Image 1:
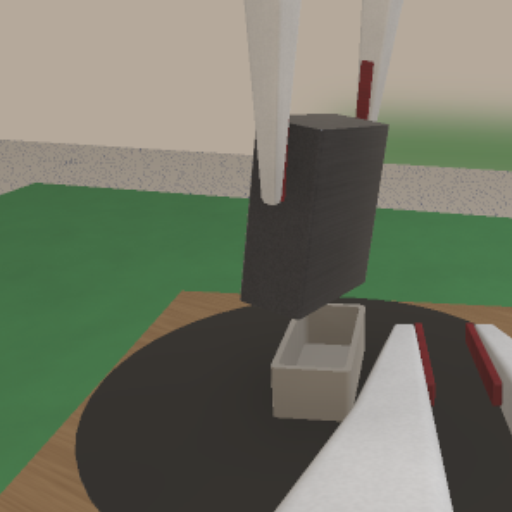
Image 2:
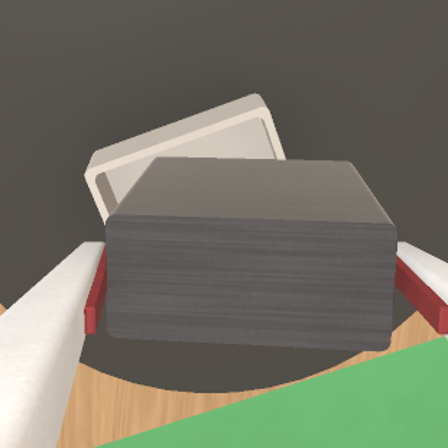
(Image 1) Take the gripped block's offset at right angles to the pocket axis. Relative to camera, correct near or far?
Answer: Far
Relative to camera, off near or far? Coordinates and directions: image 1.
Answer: Near
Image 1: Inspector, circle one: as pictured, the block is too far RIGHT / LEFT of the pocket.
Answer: Left
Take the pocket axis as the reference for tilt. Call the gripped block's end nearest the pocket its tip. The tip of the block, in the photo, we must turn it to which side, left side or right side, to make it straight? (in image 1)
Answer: right
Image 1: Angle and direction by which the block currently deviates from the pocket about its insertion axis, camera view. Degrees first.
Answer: 20° clockwise
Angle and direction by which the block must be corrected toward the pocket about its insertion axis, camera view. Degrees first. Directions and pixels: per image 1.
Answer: 20° counterclockwise
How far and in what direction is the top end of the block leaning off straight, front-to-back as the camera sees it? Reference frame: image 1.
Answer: 3° away from the camera
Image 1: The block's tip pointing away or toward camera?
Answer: toward
